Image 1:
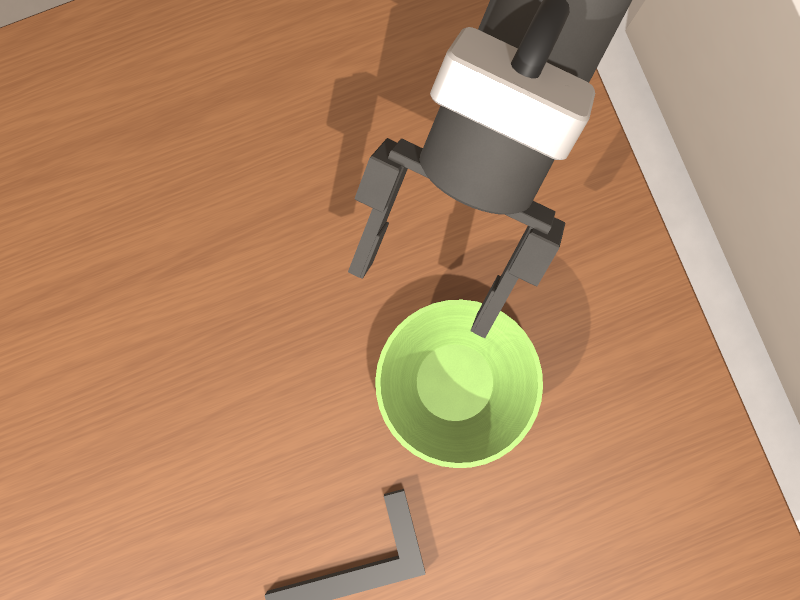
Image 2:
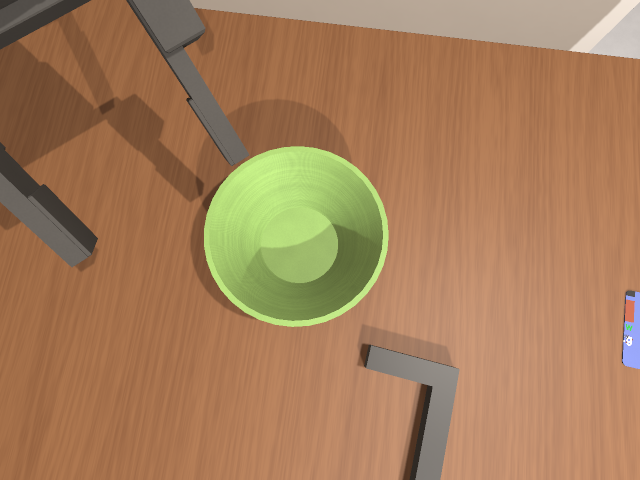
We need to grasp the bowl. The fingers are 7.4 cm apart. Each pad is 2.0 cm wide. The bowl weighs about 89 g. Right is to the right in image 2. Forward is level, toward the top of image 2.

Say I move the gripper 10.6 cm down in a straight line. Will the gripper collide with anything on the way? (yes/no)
yes
